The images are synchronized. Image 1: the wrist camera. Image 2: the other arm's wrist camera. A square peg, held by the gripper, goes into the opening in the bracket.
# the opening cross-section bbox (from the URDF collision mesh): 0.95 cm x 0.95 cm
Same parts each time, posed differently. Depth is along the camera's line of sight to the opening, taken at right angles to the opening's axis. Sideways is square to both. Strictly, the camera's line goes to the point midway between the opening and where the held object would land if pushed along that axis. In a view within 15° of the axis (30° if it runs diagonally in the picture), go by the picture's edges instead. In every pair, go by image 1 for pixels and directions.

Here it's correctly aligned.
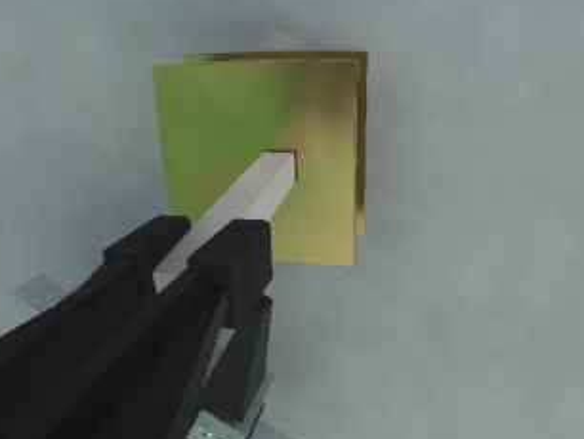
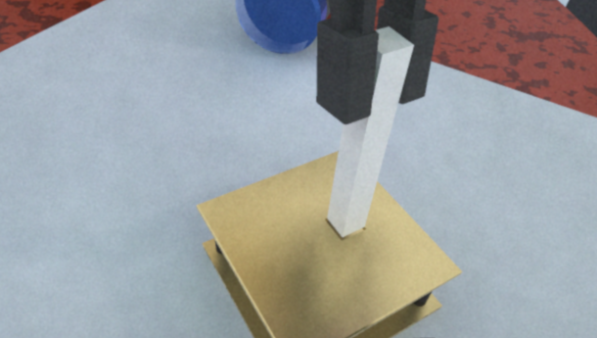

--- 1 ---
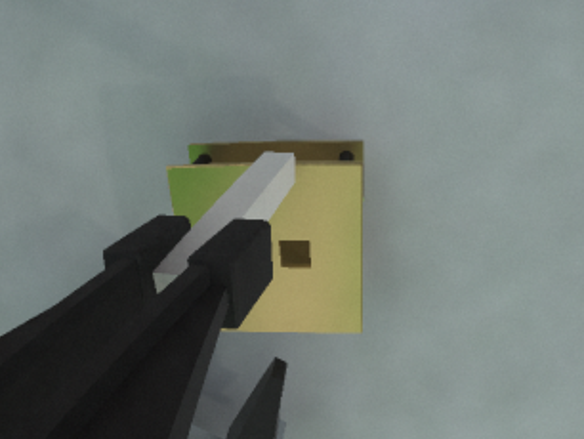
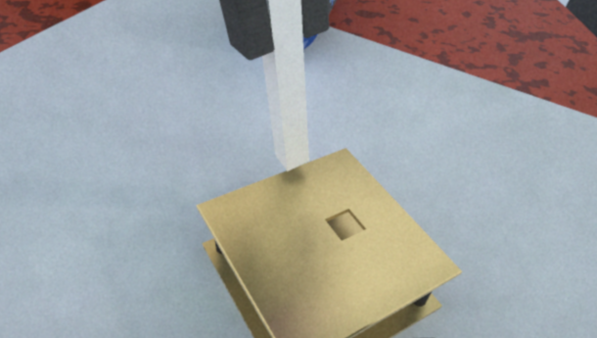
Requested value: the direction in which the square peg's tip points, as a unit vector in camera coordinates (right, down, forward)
[0.06, -0.50, 0.86]
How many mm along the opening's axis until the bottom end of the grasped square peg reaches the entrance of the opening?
4 mm

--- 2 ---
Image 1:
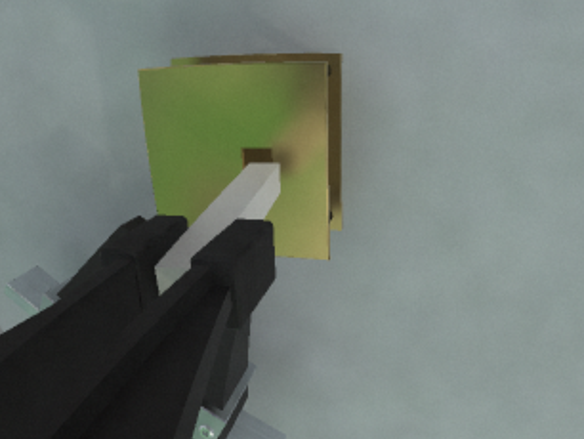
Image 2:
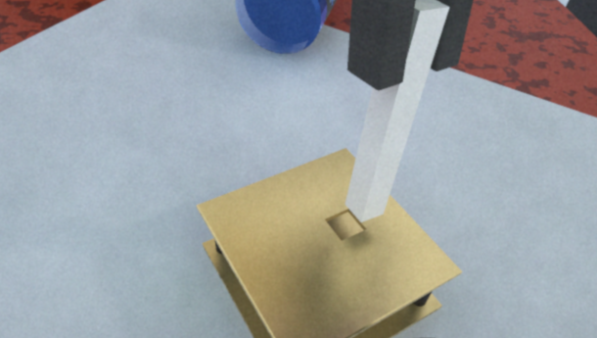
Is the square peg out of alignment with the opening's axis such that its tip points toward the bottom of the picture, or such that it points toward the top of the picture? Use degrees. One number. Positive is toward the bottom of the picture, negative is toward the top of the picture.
+3
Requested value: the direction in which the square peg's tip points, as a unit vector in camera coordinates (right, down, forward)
[-0.02, -0.44, 0.90]
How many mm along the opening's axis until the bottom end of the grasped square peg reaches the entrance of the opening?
7 mm

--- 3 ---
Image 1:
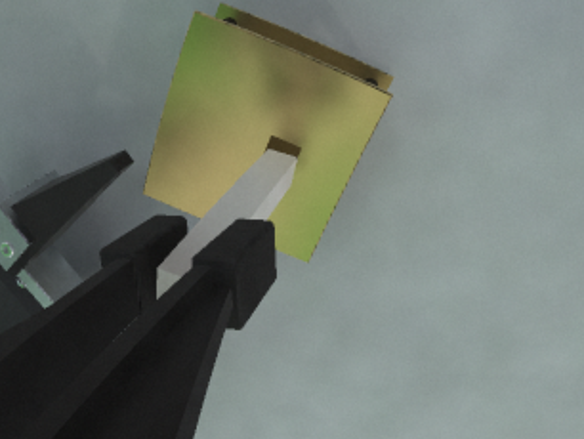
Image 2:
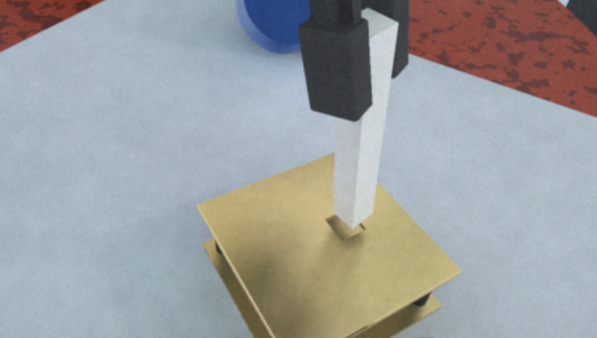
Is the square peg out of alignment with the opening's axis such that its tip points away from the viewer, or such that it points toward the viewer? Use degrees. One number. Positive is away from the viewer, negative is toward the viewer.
+1
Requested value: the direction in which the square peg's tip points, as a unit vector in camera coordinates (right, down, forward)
[0.06, -0.50, 0.86]
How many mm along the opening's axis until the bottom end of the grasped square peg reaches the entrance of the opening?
6 mm

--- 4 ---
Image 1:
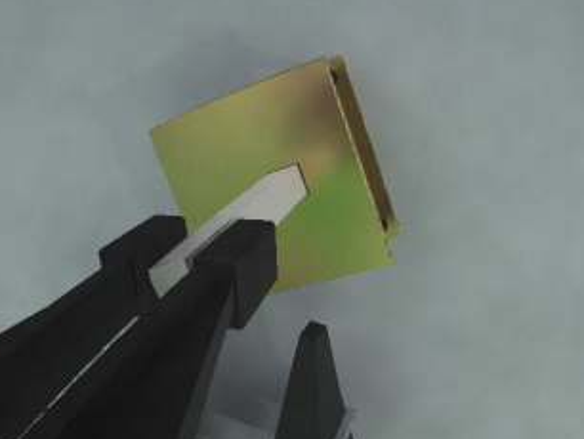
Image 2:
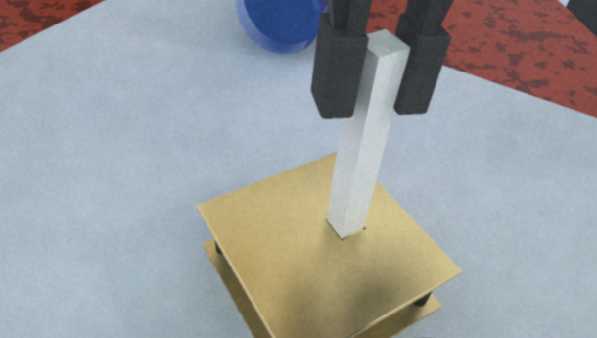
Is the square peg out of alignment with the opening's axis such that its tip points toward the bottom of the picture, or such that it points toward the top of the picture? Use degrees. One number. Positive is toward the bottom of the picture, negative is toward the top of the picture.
0
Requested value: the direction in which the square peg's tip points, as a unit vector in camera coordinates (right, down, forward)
[0.10, -0.41, 0.91]
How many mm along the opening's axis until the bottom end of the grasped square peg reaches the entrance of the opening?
0 mm
